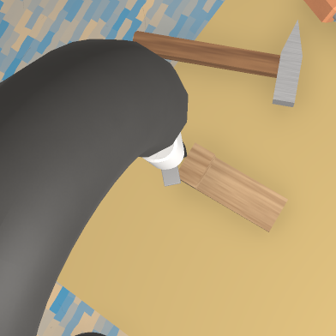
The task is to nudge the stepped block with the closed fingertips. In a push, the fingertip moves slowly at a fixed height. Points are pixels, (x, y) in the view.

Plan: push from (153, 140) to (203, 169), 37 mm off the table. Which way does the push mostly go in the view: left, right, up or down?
right

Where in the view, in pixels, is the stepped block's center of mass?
(223, 183)

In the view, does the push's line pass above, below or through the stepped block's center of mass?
Through it

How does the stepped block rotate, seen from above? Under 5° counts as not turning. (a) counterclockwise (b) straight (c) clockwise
b
